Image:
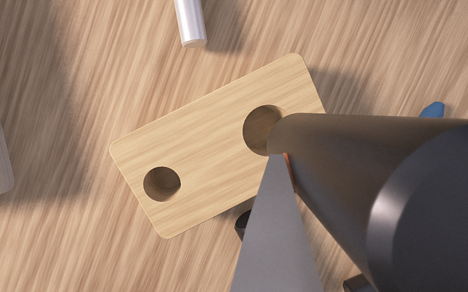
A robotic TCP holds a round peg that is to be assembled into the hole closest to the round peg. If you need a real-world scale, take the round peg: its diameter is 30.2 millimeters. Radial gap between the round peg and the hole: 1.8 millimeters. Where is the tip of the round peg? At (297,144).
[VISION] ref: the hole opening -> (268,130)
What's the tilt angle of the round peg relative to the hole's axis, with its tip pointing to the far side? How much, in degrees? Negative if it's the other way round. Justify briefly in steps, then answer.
If it were straight, the round peg would be seen about 22° from end-on
It's seen about 18° from end-on
Its rear end leans 22 - 18 = 4° to the near side, so its tip points to the far side
So: 4
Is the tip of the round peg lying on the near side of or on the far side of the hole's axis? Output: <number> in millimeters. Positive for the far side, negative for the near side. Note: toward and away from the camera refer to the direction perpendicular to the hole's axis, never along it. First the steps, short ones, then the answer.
Tip at (297,144), hole at (268,130)
Gap along the axis ≈ 44.1 mm
Pushed straight in, it lands at (273,135)
Its miss has a component of 6.4 px to the far side
Scale that way ≈ 1.49 px/mm
Offset = 6.4 / 1.49 = 4.3 mm
So: 4.3
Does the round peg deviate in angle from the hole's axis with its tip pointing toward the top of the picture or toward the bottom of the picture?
Up
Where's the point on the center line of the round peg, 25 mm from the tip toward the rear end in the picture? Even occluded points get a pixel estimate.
(317,154)
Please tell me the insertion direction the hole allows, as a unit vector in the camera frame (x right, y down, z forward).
[-0.10, -0.14, 0.98]
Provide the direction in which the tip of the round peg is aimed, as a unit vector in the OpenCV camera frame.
[-0.02, -0.14, 0.99]
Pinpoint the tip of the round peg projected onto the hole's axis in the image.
(290,138)
